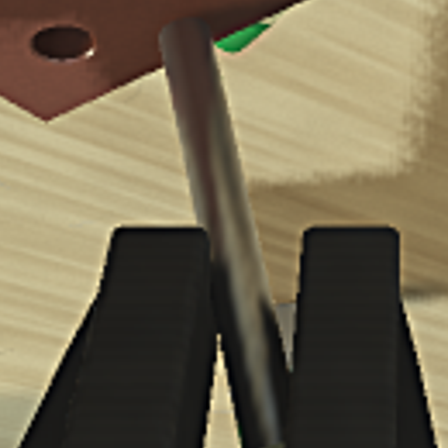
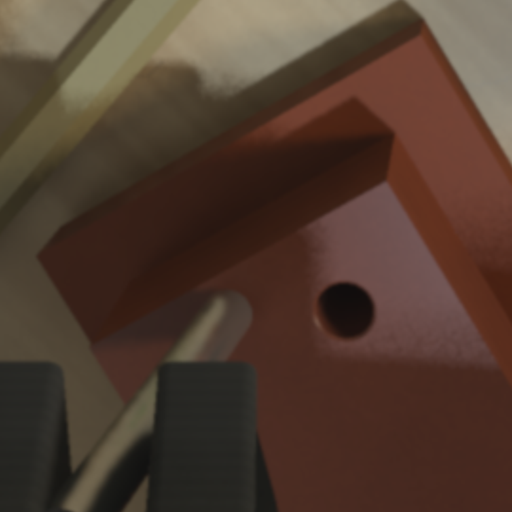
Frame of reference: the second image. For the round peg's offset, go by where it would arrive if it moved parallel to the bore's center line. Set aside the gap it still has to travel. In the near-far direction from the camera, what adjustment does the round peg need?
Move it nearer the camera.

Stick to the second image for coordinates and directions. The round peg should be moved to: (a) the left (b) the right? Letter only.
b

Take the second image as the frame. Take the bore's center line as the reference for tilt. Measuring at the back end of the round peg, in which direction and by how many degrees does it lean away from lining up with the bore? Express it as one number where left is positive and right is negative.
+7°

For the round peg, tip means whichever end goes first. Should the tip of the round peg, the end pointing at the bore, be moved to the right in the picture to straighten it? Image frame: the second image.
No

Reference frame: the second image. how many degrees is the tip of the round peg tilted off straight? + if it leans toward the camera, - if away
+6°

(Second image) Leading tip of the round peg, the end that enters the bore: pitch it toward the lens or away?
Away

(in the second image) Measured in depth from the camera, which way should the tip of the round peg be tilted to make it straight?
Away from the camera
